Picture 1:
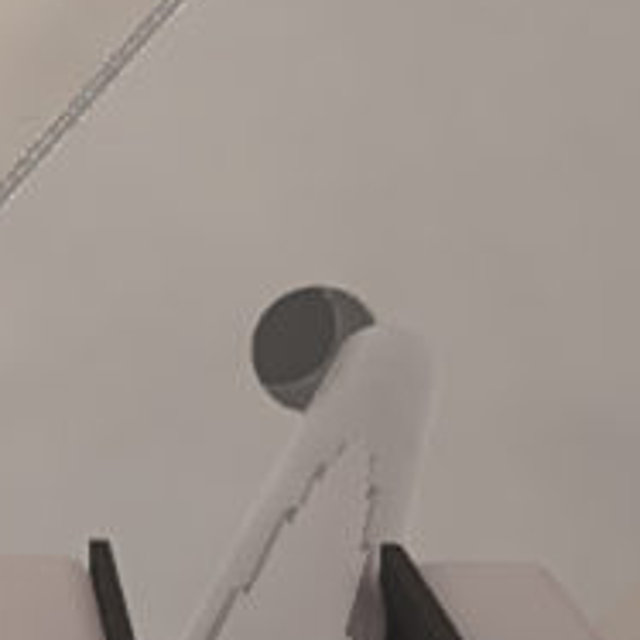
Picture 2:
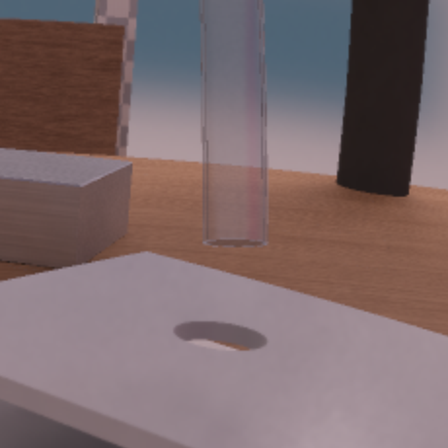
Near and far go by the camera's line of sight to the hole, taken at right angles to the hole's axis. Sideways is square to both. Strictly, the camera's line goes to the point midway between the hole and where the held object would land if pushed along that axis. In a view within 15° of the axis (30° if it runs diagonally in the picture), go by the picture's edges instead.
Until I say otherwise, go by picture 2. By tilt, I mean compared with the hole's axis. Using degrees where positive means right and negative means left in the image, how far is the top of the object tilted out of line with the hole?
-6.3°

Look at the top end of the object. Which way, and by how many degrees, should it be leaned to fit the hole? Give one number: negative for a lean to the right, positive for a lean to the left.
-6.3°

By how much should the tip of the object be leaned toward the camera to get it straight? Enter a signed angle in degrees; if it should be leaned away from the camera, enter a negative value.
-19.2°

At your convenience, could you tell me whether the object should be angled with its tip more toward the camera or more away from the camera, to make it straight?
Away

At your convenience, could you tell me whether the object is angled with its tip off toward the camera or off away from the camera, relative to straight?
Toward

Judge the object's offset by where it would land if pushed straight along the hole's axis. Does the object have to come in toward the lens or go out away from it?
out
